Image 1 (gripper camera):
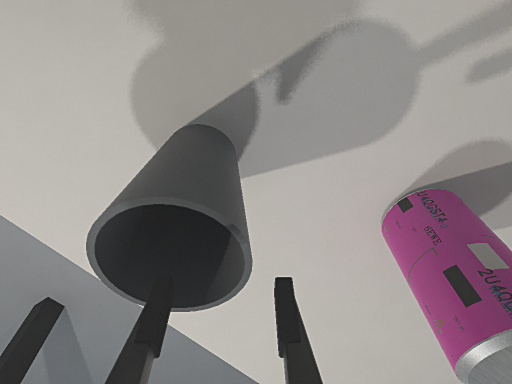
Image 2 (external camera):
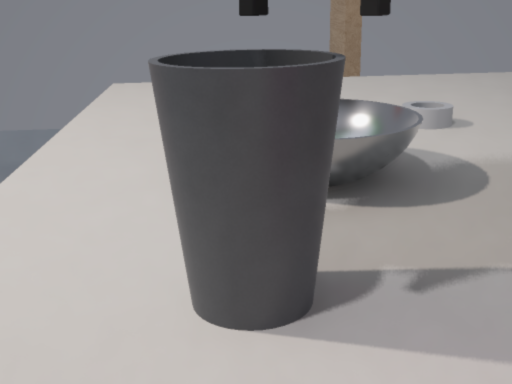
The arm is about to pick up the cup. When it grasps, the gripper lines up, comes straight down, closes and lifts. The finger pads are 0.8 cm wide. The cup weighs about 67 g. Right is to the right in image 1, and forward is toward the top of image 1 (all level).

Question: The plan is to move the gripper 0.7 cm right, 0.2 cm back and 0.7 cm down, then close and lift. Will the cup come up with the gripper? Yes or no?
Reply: No
